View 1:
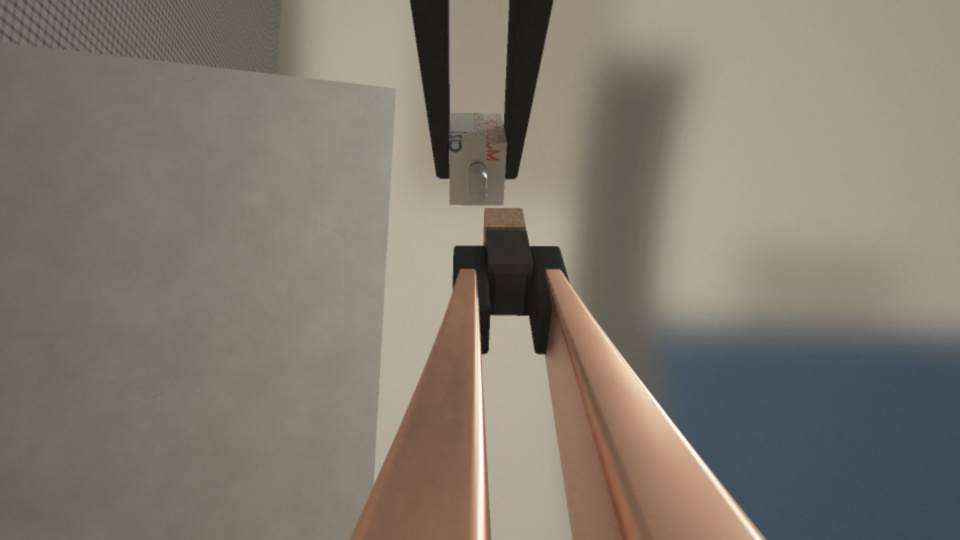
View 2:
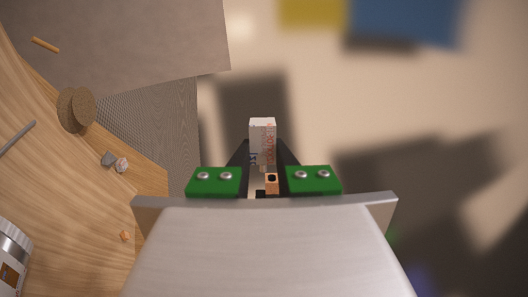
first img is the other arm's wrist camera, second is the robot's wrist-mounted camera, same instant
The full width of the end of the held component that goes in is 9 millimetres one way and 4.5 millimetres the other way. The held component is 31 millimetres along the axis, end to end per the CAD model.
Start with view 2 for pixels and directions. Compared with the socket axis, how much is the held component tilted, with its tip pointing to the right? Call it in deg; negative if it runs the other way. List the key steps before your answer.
Tip at (263, 169)
30 mm back along its center line: (262, 123)
If it were straight, that would be at (262, 123)
The difference has a component of 0.0 px to the left
At about 1.71 px/mm, that's 0.0 / 1.71 = 0.0 mm
Its back end leans asin(0.0 / 30) = 0° that way
=> 0
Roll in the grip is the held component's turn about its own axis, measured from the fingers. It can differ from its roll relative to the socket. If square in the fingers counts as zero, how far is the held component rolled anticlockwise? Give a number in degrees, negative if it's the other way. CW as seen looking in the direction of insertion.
0
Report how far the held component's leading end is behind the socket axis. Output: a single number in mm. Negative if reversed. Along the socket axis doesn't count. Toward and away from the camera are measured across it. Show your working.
View 2: tip at (263, 169), socket at (271, 177)
View 1: tip at (478, 188), socket at (501, 232)
Let g be the gap along the axis, d the offset away from view 2's camera, and s the offset to the right in view 2
s ≈ -5.7 mm
In view 2 it looks 5.4 mm out along the axis: 0.86 g + 0.51 d + 0.01 s = 5.4
In view 1 it looks 11.9 mm out along the axis: 0.52 g - 0.85 d - 0.11 s = 11.9
Solving: g = 10.4 mm, d = -6.9 mm
=> -6.9
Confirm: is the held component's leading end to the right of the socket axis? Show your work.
Tip at (263, 169), socket at (271, 177)
Gap along the axis ≈ 10.4 mm
Pushed straight in, it lands at (263, 183)
Its miss has a component of 8.4 px to the left
Scale that way ≈ 1.49 px/mm
Offset = 8.4 / 1.49 = 5.6 mm
=> No
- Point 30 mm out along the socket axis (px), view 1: (495, 180)
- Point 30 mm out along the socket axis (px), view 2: (271, 136)
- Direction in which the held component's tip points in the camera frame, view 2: [0.01, 0.92, 0.38]
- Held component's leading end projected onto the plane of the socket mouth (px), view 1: (479, 207)
